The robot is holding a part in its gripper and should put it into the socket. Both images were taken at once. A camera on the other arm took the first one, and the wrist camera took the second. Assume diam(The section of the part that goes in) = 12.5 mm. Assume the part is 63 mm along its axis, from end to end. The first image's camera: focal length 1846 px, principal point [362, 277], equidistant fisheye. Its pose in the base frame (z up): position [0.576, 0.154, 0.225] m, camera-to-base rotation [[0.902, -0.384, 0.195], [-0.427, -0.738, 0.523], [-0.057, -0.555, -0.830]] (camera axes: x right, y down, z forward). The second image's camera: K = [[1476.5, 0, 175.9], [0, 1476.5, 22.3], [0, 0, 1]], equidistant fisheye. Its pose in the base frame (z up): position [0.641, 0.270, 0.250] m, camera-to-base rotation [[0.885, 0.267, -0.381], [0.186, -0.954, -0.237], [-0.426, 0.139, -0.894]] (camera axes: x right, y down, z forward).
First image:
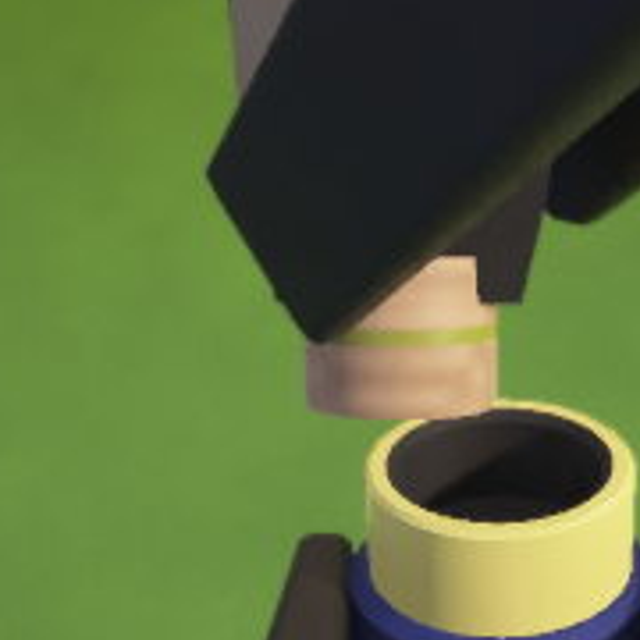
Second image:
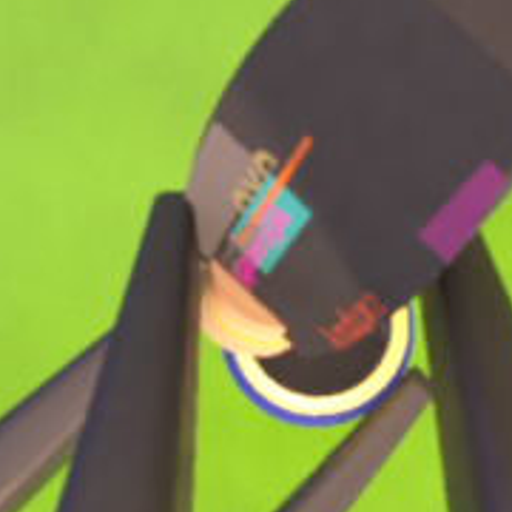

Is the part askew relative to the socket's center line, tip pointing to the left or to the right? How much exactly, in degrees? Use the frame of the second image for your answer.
Left, 15°

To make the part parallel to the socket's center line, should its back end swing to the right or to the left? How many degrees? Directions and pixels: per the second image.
Left, 15°

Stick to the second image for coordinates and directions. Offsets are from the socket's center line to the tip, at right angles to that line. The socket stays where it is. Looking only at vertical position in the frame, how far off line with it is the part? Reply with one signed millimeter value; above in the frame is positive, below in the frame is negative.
+2.3 mm

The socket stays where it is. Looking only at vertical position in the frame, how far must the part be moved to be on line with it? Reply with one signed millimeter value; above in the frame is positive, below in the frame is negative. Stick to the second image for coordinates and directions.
-2.3 mm

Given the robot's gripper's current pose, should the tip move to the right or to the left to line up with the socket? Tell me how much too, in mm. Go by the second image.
Right, 6.9 mm

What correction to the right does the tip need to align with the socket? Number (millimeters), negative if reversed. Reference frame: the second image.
6.9

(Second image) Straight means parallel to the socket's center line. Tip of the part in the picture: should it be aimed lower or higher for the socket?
higher

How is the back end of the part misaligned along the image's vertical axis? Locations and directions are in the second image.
Tilted up
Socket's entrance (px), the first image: [499, 462]
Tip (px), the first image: [399, 406]
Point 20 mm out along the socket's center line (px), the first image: [495, 192]
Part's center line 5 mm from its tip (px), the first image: [400, 330]
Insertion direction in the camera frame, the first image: [0.04, 0.91, 0.42]
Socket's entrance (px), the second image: [319, 324]
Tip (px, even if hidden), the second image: [251, 298]
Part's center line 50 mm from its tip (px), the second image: [416, 78]
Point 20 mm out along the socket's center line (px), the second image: [323, 309]
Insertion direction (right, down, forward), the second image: [0.07, 0.27, 0.96]
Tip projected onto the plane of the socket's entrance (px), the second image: [252, 303]
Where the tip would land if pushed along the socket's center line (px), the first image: [403, 488]

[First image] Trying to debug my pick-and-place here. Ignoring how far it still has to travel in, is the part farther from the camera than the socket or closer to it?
Closer
